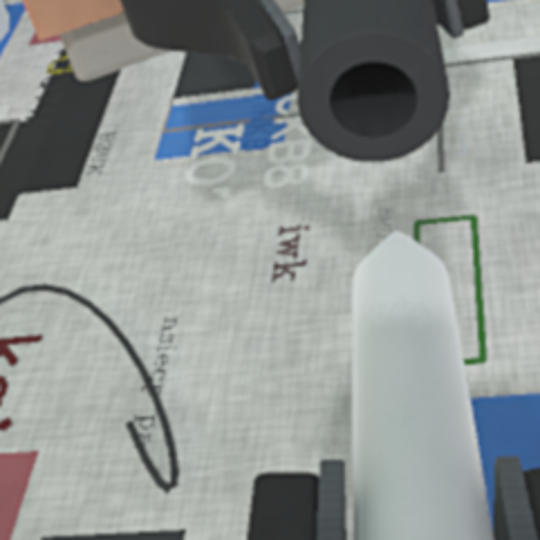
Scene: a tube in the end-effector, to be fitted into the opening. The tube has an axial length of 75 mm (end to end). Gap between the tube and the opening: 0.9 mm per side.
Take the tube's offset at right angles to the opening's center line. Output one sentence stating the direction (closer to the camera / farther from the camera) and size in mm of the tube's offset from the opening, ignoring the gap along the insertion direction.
The tube is 6.2 mm farther from the camera.
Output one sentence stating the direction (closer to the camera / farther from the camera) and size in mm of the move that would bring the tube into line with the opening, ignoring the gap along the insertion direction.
Move it 6.2 mm closer to the camera.
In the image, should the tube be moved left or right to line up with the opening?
Left
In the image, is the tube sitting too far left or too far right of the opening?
Right
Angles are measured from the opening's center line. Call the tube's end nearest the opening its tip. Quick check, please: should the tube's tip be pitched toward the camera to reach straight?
Yes
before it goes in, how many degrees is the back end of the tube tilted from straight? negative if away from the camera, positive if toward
+9°
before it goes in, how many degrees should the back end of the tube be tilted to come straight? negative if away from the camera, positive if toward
-9°
